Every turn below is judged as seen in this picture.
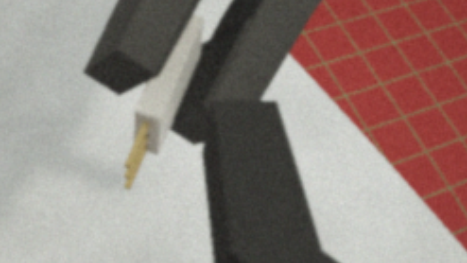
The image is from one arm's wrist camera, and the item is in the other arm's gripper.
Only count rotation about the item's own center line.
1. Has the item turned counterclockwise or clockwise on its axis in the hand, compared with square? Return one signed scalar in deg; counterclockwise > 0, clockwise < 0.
27
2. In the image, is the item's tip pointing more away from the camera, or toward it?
Toward
